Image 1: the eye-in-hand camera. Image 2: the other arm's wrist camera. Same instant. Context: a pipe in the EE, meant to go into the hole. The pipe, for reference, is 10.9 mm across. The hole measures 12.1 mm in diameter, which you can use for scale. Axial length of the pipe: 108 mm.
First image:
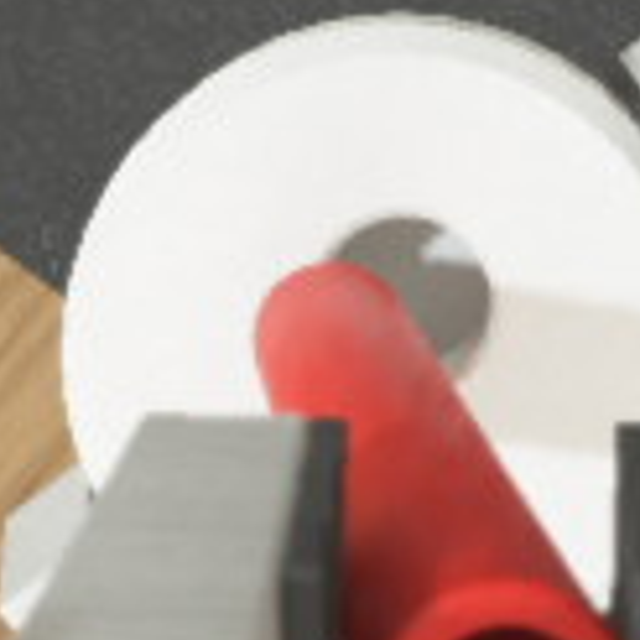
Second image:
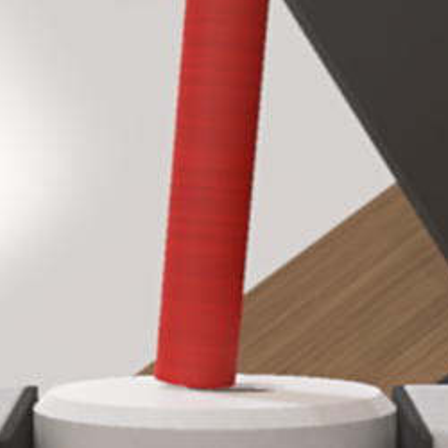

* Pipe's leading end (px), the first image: (329, 339)
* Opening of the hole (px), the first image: (405, 302)
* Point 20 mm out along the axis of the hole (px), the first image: (397, 343)
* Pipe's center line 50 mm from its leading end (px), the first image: (388, 465)
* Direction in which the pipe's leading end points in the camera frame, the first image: [-0.14, -0.09, 0.99]
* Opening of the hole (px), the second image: (237, 387)
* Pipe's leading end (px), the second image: (194, 380)
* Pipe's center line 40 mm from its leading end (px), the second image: (220, 76)
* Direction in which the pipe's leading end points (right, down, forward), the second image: [-0.09, 0.99, 0.12]
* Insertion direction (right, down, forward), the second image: [0.00, 1.00, 0.05]
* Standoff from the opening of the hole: 0.8 mm
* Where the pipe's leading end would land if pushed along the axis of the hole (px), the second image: (194, 386)
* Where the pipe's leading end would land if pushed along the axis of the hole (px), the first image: (330, 337)
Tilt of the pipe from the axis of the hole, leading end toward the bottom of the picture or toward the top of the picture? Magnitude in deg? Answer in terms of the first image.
0°
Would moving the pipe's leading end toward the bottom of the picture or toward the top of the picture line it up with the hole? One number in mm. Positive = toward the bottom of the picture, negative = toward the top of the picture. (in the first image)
-2.4
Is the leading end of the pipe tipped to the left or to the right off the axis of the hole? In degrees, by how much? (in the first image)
Left, 6°
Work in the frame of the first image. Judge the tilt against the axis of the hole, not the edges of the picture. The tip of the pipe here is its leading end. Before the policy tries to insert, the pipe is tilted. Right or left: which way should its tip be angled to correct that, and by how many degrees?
Right, 6 degrees
